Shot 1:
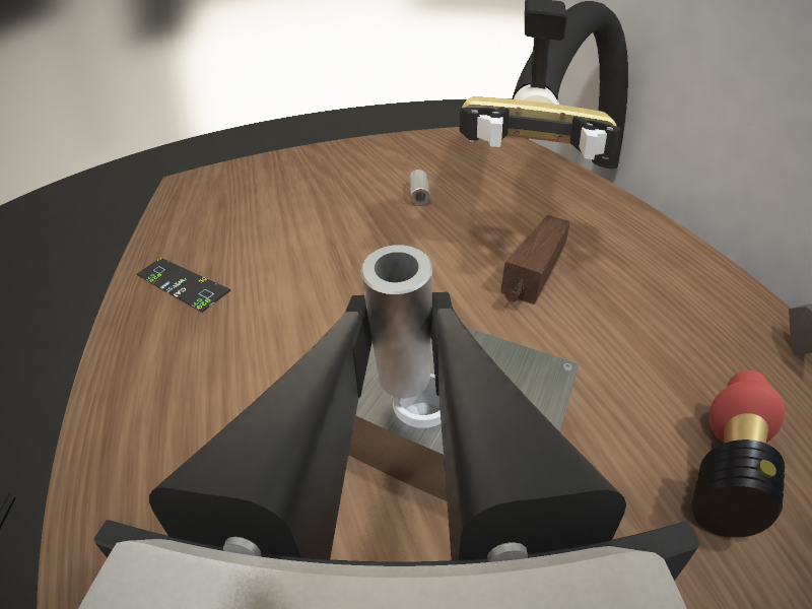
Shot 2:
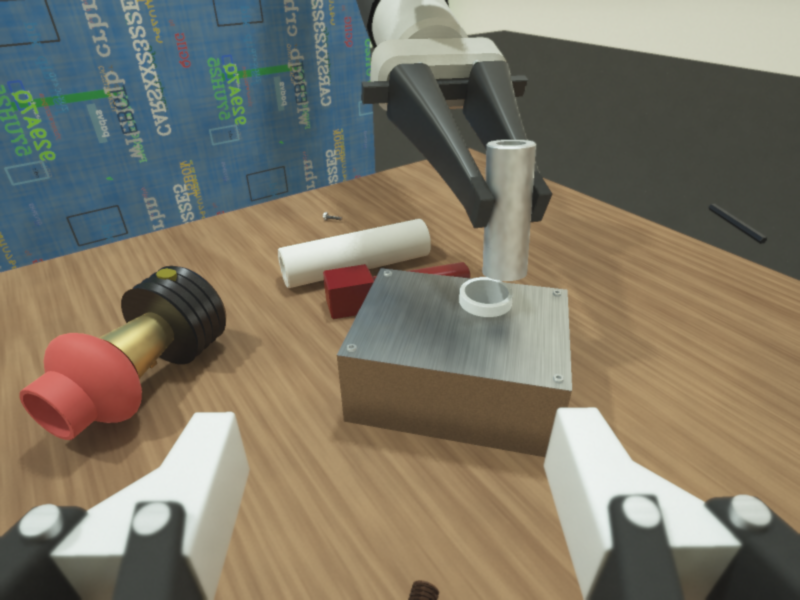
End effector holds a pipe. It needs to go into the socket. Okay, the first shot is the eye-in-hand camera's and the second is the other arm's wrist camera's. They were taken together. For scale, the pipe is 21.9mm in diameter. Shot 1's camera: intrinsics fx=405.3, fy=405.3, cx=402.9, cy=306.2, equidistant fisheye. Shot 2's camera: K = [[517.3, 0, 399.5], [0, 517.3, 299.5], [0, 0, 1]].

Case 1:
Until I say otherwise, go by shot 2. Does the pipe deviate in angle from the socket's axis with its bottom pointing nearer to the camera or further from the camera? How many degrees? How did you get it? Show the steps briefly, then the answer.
If it were straight, the pipe would be seen about 59° from end-on
It's seen about 68° from end-on
Its top leans 68 - 59 = 9° further from the camera, so its bottom points nearer to the camera
So: Nearer, 9°

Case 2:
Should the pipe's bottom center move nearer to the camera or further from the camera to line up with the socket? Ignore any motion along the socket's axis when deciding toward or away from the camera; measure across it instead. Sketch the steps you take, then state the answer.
Shot 2: bottom at (504, 272), socket at (486, 291)
Shot 1: bottom at (404, 375), socket at (423, 394)
Let g be the gap along the axis, d the offset away from shot 2's camera, and s the offset to the right in shot 2
s ≈ 7.9 mm
In shot 2 it looks 10.2 mm out along the axis: 0.83 g + 0.55 d - 0.01 s = 10.2
In shot 1 it looks 7.9 mm out along the axis: 0.63 g - 0.71 d + 0.32 s = 7.9
Solving: g = 11.0 mm, d = 2.2 mm
So: Nearer

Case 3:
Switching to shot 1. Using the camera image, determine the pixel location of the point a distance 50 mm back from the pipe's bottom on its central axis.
(398, 295)

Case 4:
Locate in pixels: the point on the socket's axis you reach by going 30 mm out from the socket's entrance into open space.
(424, 346)

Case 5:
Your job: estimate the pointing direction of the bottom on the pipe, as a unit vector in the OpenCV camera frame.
[0.04, 0.66, 0.75]

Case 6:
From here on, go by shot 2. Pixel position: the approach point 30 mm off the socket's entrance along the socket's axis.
(491, 239)

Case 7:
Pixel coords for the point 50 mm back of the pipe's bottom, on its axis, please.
(509, 171)

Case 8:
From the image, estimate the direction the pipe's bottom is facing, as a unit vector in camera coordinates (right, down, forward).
[0.04, 0.90, 0.42]

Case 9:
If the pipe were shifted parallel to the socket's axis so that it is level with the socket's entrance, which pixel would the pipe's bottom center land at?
(502, 290)

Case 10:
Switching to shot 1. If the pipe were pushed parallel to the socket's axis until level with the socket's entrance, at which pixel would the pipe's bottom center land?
(404, 391)

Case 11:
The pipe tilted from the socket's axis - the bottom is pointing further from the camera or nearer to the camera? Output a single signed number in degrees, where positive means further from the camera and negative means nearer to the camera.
10

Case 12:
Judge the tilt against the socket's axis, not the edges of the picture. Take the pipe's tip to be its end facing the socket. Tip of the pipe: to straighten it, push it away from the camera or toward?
Toward
